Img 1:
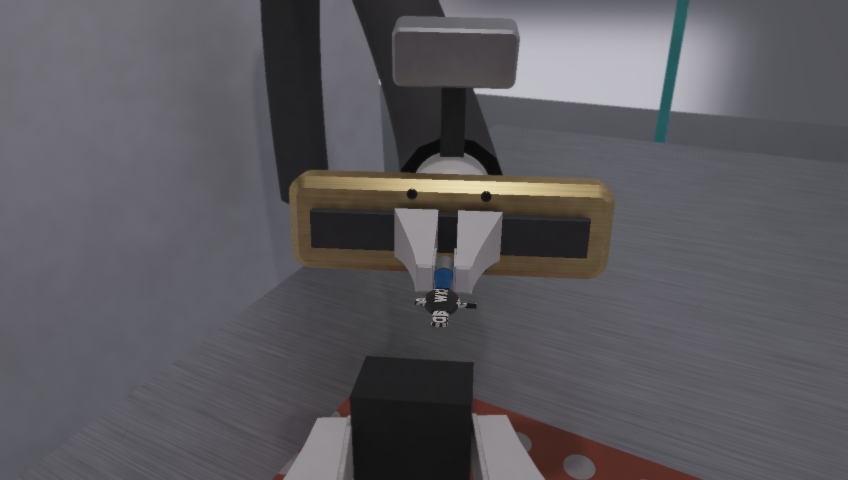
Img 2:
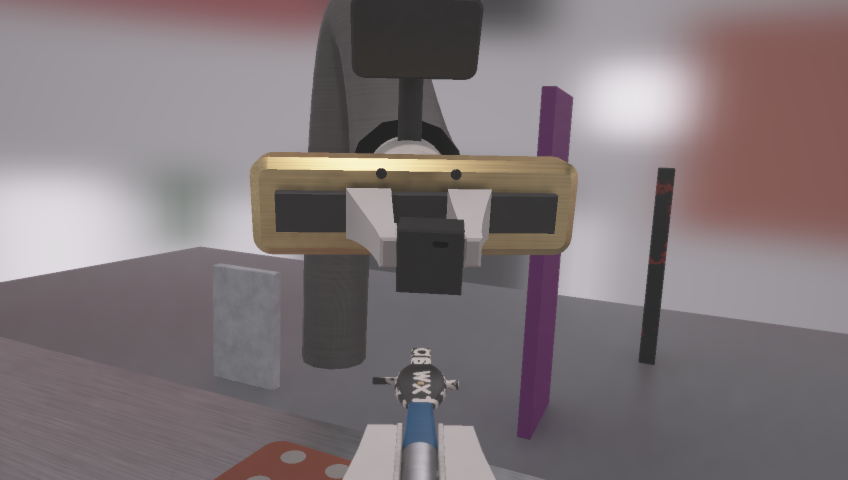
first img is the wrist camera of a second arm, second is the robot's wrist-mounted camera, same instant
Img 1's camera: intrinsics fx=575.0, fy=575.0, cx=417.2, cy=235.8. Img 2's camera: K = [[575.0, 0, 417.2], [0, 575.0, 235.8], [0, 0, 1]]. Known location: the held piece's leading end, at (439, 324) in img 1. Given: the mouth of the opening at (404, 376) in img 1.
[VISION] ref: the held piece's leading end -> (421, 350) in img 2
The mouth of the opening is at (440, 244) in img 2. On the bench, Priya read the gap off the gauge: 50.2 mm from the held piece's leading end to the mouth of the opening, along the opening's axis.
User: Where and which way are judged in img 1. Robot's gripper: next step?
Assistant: Tilt the held piece's rear end 3° right, pivoting on its tip. Move the held piece 5.9 mm left and 12.3 mm toward the camera. Then guide it straight in.
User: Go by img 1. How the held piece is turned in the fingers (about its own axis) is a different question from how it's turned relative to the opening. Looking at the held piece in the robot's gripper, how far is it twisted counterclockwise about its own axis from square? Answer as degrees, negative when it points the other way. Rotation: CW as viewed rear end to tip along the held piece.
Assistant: 0
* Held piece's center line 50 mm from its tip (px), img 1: (444, 266)
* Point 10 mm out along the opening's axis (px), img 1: (410, 352)
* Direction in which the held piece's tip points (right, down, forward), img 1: [-0.07, 0.30, -0.95]
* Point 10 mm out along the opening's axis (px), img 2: (439, 254)
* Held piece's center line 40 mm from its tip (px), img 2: (419, 451)
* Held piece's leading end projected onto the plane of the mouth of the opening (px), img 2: (428, 280)
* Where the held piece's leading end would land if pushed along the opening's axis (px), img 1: (420, 428)
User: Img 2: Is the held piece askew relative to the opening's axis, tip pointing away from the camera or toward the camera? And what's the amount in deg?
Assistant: Toward, 1°
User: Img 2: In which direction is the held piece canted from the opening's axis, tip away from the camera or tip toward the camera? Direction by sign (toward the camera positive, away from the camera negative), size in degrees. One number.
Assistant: 1
